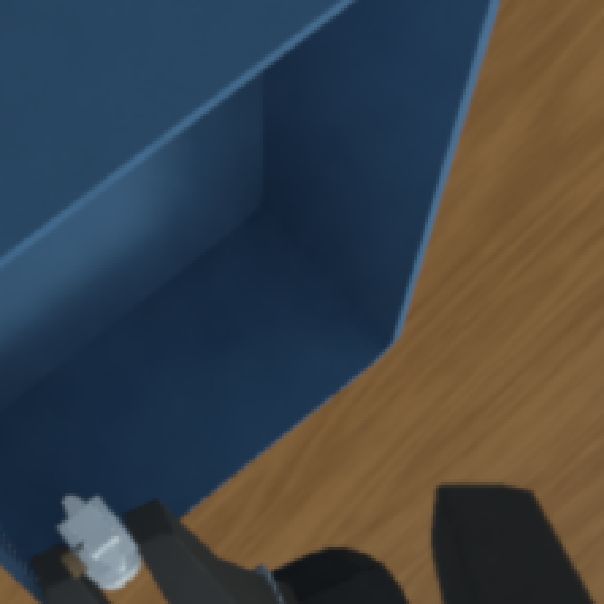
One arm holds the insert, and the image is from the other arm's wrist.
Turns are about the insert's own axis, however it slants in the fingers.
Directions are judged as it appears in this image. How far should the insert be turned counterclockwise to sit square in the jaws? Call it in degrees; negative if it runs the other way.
-13.5

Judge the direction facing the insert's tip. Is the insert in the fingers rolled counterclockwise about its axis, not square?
yes

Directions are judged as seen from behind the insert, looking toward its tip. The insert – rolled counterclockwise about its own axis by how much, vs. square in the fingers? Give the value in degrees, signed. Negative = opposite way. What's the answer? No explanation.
-13.5

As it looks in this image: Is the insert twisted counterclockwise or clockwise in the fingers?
counterclockwise
